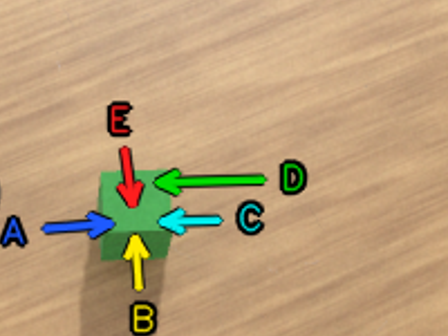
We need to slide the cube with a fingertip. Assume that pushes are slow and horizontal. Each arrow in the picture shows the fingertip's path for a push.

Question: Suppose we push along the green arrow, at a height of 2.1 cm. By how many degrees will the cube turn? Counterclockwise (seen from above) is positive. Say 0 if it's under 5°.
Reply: 25
